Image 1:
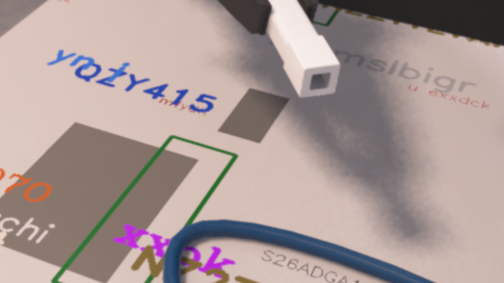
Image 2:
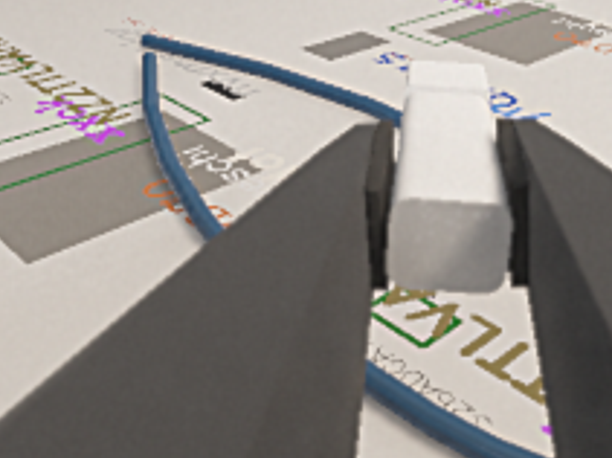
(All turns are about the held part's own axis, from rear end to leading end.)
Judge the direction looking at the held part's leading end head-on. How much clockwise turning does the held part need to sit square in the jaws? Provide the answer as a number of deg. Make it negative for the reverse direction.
6
